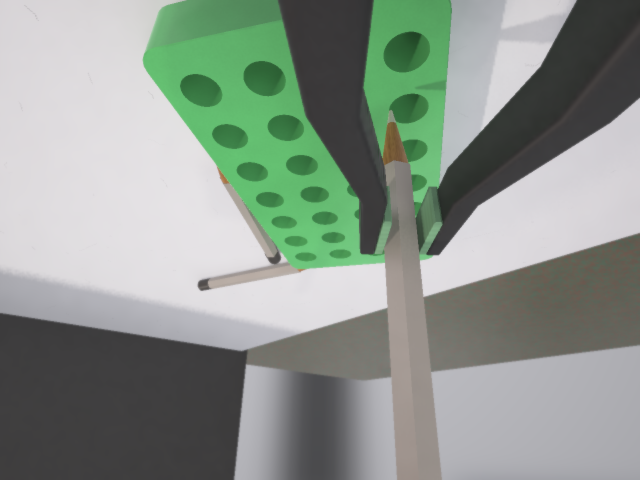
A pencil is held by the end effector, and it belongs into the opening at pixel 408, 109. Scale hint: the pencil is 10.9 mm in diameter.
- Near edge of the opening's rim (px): (407, 94)
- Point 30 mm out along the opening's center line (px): (416, 172)
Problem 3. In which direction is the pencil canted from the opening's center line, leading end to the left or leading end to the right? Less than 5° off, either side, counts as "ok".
ok
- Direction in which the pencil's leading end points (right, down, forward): [0.02, -0.89, 0.45]
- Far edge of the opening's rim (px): (409, 123)
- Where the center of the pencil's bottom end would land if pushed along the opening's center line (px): (388, 90)
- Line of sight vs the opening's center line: 45°
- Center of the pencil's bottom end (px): (390, 111)
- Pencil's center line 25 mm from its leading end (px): (395, 168)
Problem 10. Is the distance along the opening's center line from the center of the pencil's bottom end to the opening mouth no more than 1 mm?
No
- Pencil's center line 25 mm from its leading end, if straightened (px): (395, 168)
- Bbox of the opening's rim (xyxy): [388, 93, 428, 123]
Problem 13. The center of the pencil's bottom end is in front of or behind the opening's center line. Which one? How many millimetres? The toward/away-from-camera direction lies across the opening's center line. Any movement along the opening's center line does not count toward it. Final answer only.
11 mm in front
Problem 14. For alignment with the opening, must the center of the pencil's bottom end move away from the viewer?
Yes
